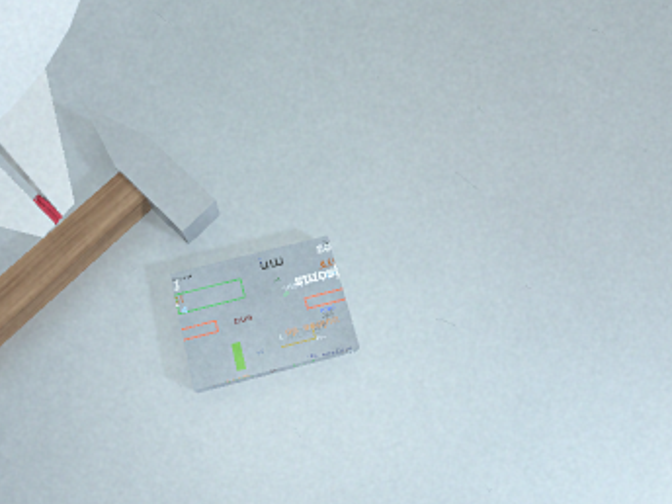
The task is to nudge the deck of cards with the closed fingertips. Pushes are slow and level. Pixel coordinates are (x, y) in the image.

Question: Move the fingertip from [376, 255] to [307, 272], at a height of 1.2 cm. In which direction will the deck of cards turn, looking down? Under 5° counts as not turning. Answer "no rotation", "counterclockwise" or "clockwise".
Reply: counterclockwise
